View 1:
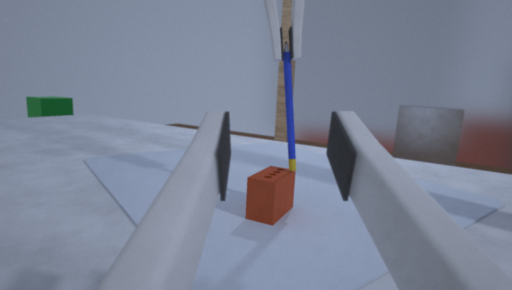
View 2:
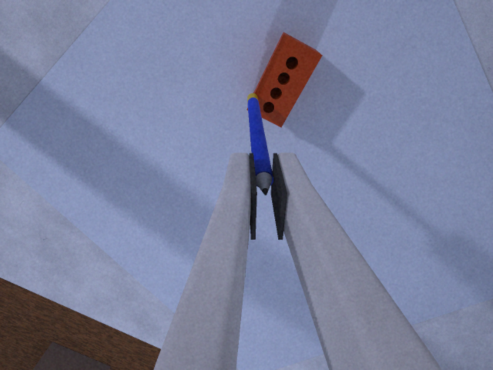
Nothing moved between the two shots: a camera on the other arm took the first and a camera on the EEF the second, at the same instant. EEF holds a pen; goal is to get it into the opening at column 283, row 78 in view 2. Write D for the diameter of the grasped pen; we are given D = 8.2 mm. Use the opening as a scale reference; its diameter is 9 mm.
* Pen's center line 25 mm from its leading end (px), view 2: (253, 107)
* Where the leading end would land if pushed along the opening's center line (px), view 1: (292, 171)
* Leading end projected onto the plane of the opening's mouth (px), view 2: (252, 97)
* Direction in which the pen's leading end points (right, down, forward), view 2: [0.00, -0.51, 0.86]
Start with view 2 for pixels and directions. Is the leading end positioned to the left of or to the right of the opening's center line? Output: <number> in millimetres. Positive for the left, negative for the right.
23.1
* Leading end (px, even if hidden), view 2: (252, 98)
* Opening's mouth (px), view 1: (272, 174)
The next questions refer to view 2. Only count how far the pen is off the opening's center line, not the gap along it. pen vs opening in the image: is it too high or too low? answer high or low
low
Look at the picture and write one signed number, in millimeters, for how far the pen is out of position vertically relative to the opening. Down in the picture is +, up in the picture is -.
+14.5 mm
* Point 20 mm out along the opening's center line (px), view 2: (284, 83)
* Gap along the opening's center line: 1.6 mm
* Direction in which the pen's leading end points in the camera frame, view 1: [0.07, 0.99, 0.15]
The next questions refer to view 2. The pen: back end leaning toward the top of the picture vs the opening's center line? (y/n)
No
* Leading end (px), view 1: (292, 170)
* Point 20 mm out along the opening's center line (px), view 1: (273, 156)
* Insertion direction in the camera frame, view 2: [0.12, -0.47, 0.87]
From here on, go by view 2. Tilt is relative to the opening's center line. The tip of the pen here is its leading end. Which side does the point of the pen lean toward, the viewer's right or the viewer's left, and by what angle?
The viewer's left, 7°
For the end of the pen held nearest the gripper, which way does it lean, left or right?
right
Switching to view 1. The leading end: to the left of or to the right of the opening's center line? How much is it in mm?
Right, 21.9 mm
